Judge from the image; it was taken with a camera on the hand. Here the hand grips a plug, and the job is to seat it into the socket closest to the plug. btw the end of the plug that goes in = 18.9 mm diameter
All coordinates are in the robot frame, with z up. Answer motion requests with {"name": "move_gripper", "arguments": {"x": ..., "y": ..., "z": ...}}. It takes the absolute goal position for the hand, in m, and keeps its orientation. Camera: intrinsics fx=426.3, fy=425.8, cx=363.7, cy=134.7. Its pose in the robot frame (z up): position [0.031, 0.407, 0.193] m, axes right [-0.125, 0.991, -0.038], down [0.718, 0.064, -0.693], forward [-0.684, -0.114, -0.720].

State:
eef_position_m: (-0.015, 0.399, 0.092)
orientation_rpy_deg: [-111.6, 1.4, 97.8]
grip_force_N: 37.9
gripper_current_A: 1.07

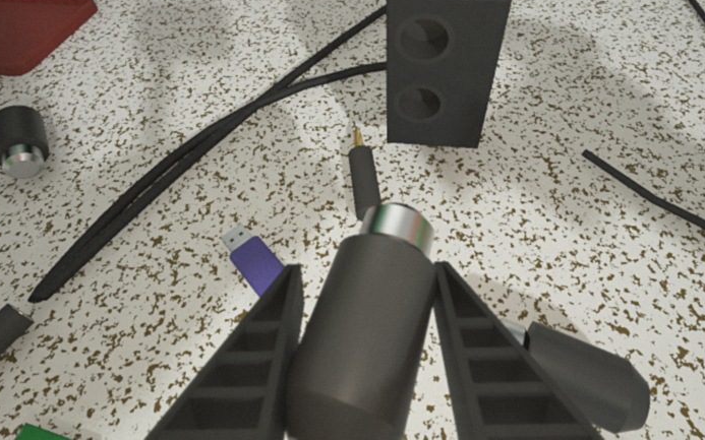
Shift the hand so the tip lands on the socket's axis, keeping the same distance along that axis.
{"name": "move_gripper", "arguments": {"x": -0.015, "y": 0.403, "z": 0.092}}
